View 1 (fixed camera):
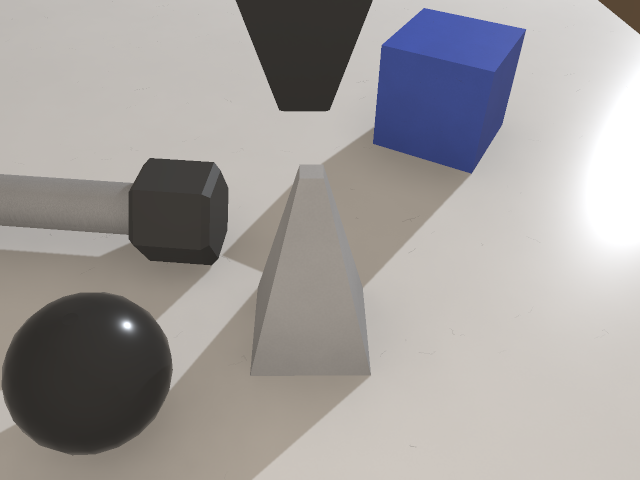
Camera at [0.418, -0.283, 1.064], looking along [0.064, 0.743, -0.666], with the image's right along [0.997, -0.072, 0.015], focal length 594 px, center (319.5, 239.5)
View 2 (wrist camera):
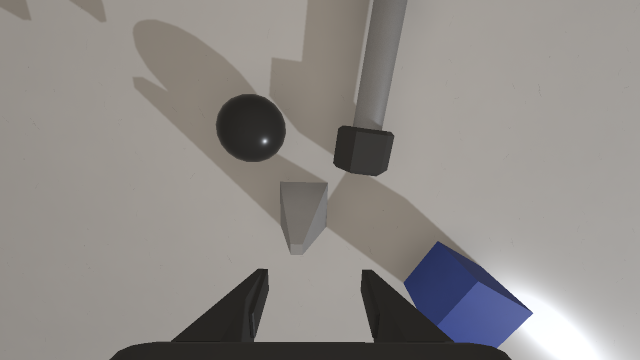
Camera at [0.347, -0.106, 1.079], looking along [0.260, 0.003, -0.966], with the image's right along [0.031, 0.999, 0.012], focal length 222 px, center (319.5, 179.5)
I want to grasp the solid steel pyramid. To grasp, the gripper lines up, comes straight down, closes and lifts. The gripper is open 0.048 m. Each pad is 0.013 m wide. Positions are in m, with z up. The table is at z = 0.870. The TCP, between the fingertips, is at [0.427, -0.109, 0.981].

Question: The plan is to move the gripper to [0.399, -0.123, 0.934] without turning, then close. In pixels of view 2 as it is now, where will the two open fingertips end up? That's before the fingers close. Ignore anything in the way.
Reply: [259, 198] and [328, 199]

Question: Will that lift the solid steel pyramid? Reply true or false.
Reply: false
